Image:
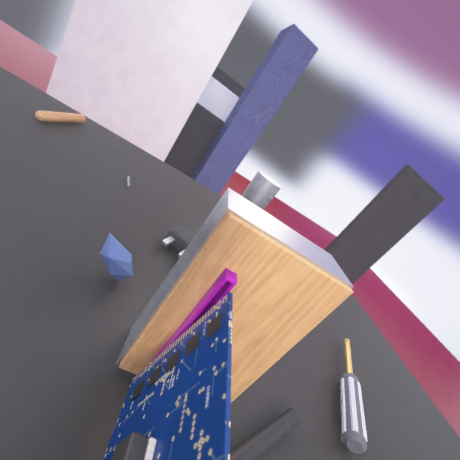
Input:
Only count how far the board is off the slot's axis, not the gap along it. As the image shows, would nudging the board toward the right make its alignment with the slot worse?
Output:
No
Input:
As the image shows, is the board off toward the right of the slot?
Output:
No
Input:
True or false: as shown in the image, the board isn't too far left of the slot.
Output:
False
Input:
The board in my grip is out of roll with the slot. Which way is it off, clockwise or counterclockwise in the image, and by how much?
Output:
Clockwise, by 7°.
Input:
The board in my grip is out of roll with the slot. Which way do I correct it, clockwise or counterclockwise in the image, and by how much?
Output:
Counterclockwise, by 7°.
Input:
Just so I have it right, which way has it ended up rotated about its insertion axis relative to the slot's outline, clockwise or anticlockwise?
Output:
Clockwise
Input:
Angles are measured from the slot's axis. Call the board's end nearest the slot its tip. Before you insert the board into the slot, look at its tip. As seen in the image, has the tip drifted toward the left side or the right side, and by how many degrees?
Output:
The right side, 2 degrees
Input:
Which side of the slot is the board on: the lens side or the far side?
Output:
the lens side
